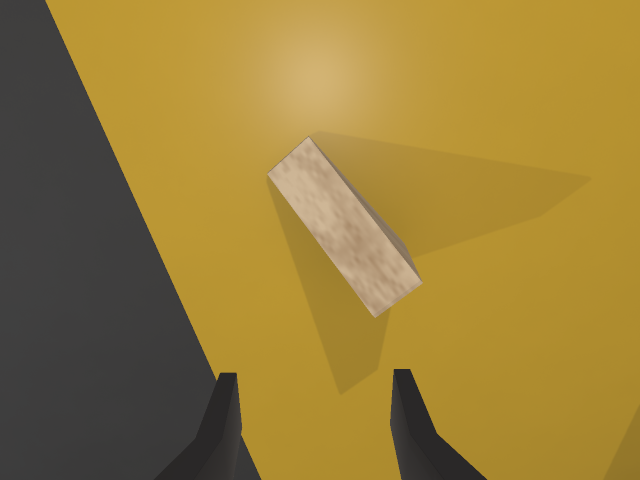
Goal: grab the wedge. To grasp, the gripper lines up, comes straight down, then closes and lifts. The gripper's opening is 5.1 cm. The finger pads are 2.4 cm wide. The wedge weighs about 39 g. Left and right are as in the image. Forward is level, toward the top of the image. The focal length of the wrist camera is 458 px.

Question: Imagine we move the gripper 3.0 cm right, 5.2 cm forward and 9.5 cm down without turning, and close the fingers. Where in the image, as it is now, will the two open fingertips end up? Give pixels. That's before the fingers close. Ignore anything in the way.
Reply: (321, 174) and (427, 172)

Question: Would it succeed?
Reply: No
